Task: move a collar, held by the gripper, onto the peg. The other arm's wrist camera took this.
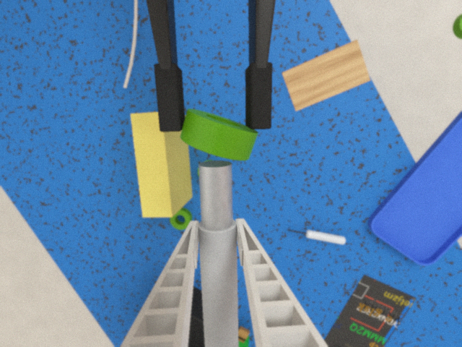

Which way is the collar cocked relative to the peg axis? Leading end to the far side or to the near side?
Far side
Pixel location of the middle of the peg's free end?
(215, 163)
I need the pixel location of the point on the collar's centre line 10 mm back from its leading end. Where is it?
(222, 124)
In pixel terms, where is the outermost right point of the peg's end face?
(231, 163)
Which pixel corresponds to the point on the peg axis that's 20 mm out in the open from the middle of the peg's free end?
(213, 114)
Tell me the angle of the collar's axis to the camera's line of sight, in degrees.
79 degrees
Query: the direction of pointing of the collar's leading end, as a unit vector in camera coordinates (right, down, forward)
[-0.31, 0.91, 0.27]
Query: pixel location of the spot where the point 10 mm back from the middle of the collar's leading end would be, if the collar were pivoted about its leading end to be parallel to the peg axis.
(214, 123)
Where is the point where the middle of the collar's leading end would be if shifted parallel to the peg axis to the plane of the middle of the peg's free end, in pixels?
(215, 162)
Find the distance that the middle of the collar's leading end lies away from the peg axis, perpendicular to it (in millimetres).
2.9 mm
